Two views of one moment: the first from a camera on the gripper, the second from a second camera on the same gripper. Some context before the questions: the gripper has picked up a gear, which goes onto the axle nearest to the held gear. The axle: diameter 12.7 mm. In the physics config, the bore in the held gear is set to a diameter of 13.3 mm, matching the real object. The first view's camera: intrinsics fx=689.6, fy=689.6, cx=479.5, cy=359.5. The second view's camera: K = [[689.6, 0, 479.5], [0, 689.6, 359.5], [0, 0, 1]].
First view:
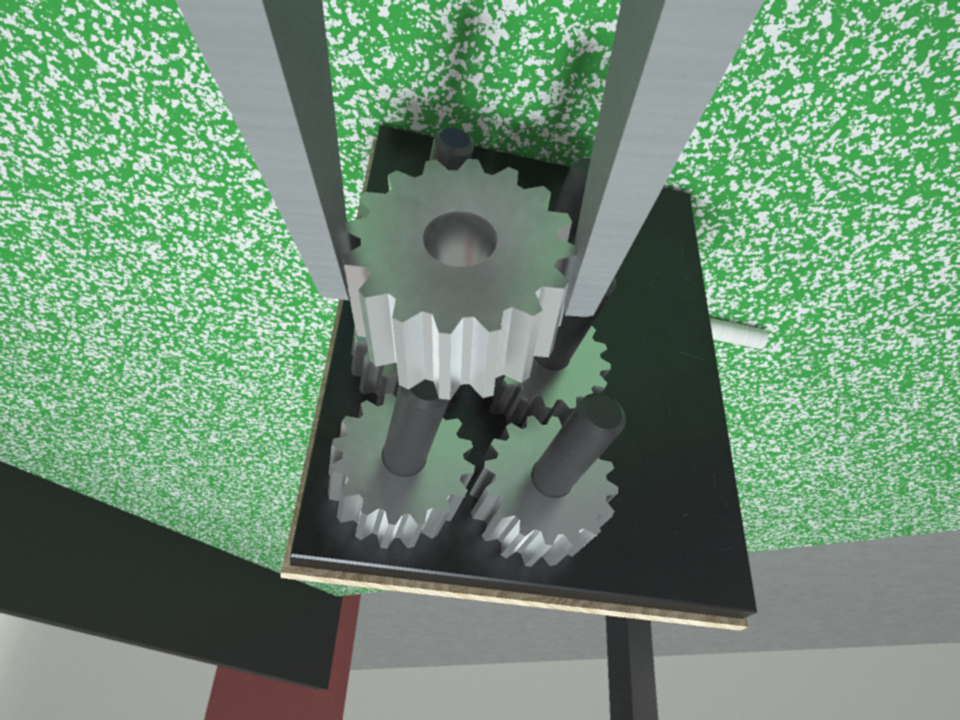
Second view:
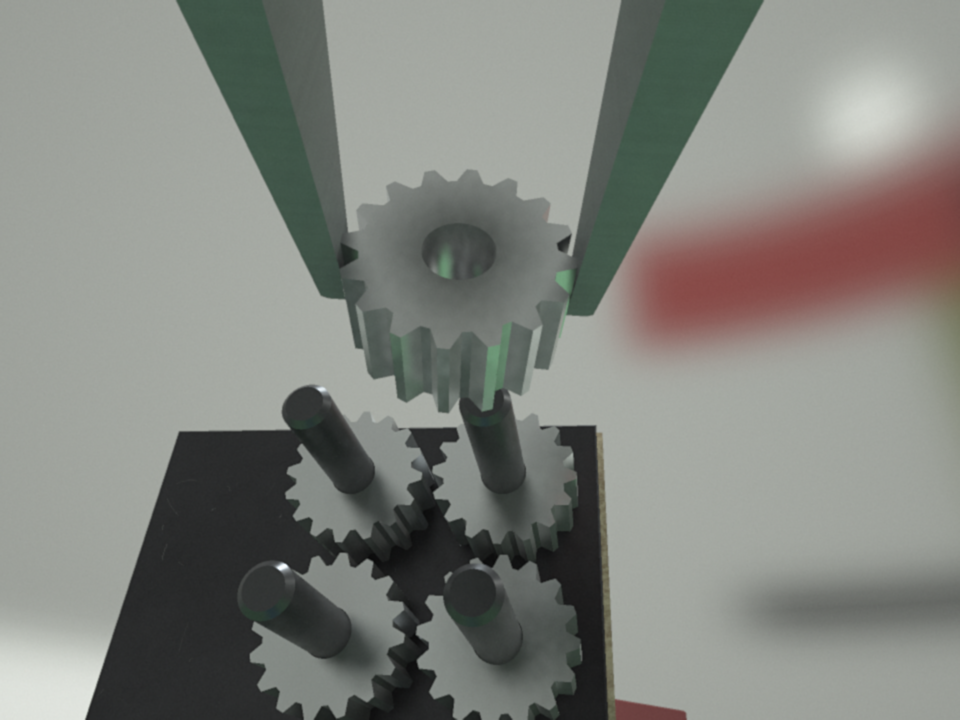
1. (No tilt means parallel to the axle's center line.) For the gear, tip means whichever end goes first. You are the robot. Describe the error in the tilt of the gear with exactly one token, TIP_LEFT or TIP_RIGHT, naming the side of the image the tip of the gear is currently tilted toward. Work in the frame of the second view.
TIP_LEFT

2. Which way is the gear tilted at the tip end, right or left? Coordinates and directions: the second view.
Left

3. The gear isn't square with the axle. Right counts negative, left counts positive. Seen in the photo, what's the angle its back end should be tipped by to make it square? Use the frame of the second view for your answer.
10.0°

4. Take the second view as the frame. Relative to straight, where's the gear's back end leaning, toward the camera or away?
It's leaning toward the camera.

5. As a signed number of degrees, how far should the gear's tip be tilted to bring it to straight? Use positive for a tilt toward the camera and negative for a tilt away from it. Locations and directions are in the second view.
+2.7°

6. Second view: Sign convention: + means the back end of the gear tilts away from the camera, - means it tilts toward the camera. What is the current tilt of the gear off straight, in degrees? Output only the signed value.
-2.7

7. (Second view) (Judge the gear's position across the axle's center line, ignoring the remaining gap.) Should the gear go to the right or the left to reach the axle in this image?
The right

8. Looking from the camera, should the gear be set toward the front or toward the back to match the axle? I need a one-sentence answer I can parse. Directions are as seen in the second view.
It should be set toward the front.
